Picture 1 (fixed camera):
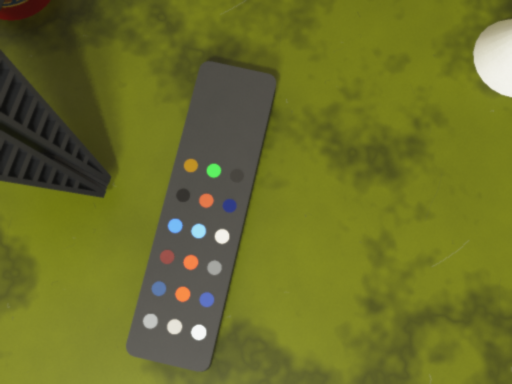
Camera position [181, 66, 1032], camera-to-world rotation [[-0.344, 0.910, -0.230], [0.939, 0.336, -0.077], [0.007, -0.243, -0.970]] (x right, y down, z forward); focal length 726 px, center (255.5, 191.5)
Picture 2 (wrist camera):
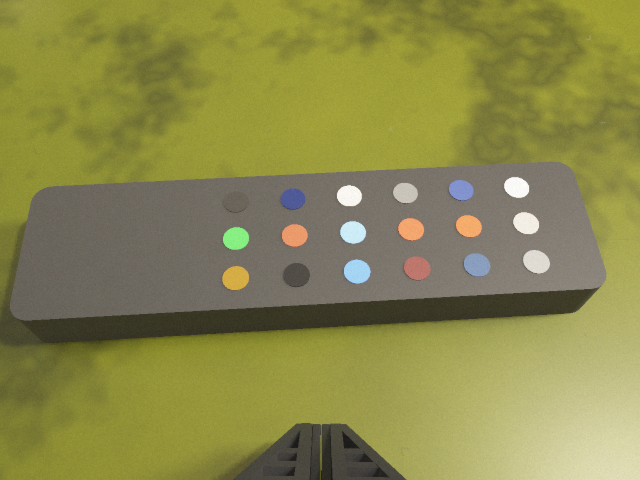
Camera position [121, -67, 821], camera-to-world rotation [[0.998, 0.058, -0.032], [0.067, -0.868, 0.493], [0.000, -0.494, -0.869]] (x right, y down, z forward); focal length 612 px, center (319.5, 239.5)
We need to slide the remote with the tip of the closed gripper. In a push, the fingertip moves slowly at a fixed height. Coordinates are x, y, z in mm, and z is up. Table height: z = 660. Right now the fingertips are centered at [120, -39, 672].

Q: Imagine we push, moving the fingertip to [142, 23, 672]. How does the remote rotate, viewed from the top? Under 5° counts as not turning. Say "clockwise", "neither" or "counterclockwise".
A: counterclockwise
